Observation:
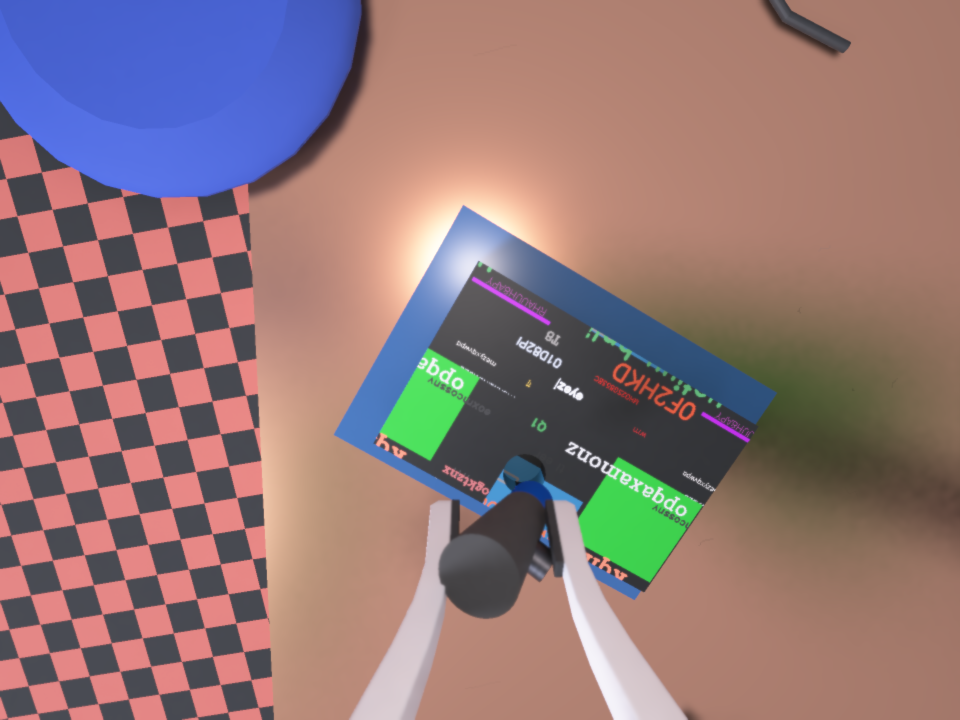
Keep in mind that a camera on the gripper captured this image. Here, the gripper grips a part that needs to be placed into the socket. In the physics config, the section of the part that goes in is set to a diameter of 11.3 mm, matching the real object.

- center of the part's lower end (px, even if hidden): (532, 501)
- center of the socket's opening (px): (524, 474)
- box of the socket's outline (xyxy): [503, 454, 545, 494]
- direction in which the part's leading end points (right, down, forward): [0.35, -0.08, 0.93]
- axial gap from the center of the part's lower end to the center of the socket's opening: 22.5 mm
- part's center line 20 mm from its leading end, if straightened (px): (542, 539)
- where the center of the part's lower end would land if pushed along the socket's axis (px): (524, 469)
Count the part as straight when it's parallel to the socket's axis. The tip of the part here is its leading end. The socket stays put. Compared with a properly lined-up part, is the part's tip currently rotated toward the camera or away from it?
The tip is rotated 9° away from the camera.
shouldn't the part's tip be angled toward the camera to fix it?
yes
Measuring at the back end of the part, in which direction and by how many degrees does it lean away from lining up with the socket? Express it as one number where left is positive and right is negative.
+19°
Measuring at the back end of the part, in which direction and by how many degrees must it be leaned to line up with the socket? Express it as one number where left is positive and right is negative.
-19°
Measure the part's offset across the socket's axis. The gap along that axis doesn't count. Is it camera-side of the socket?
Yes.
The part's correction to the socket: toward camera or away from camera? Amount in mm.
Away from camera, 1.6 mm.
